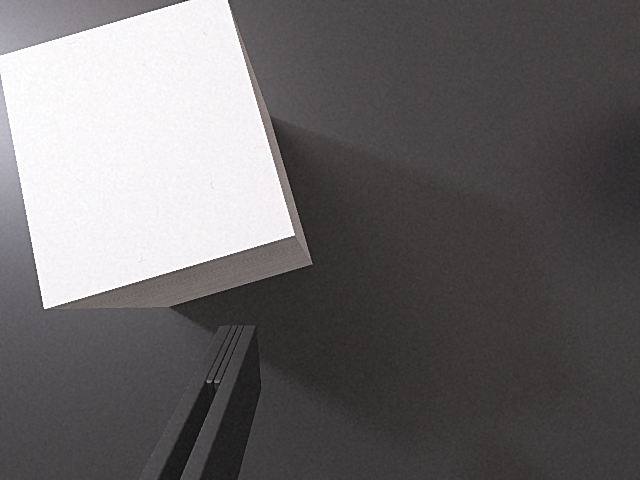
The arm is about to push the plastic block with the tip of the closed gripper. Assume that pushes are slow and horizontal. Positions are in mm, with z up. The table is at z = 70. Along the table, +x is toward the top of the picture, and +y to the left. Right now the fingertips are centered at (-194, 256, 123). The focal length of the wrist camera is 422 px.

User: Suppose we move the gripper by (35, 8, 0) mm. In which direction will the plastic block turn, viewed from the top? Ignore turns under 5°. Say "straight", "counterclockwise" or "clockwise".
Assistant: counterclockwise
